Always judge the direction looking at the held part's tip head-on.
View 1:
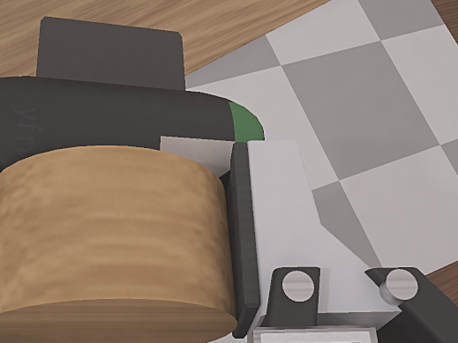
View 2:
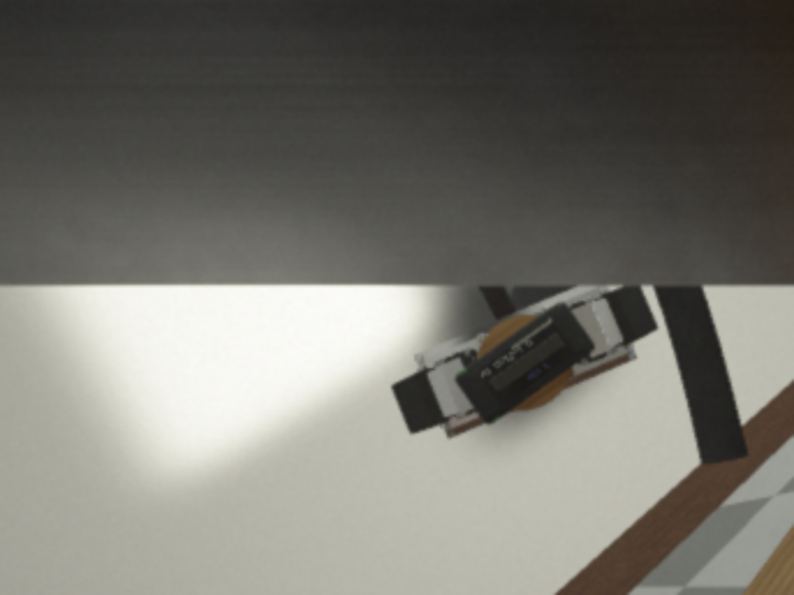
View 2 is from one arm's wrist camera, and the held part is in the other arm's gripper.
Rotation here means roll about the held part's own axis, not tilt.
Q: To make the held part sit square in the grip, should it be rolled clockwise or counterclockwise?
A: Clockwise
